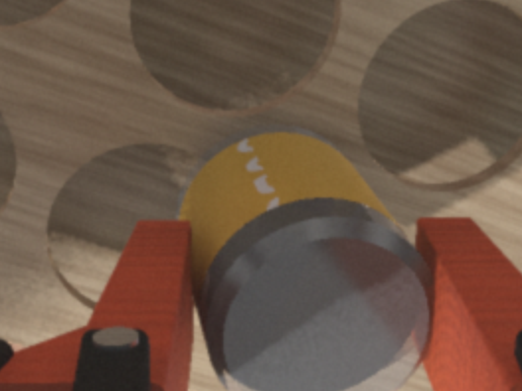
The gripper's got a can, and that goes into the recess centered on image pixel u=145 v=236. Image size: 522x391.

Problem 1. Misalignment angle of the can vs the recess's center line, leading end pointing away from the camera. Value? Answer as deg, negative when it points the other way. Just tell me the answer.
0
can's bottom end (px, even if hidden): (267, 209)
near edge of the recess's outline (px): (112, 149)
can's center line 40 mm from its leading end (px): (324, 327)
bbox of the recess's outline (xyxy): [46, 143, 242, 321]
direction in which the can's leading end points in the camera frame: [-0.12, -0.41, 0.90]
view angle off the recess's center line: 25°
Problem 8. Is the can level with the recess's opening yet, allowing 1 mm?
yes
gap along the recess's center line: 0.3 mm
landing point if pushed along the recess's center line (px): (266, 209)
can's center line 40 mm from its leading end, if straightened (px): (326, 329)
